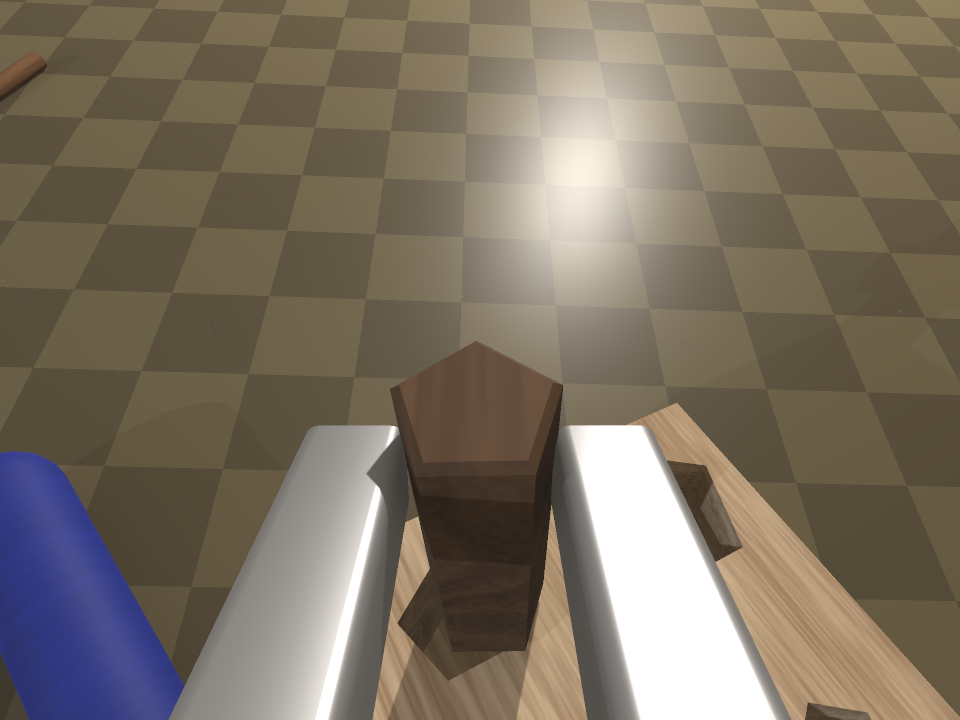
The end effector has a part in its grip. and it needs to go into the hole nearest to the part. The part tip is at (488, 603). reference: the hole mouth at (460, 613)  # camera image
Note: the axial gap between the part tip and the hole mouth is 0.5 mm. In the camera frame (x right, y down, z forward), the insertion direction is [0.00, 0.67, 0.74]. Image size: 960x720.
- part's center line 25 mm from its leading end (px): (484, 540)
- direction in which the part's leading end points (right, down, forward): [0.03, 0.66, 0.75]
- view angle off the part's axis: 20.5°
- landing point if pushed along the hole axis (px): (488, 604)
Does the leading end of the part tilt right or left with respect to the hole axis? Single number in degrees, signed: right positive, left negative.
1.8
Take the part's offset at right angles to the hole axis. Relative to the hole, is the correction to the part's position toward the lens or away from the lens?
Toward the lens
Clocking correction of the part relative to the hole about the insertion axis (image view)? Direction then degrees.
CCW 26.6 deg
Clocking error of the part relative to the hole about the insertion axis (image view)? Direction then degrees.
CW 26.6 deg
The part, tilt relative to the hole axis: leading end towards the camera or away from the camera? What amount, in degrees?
1.1° away
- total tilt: 2.1°
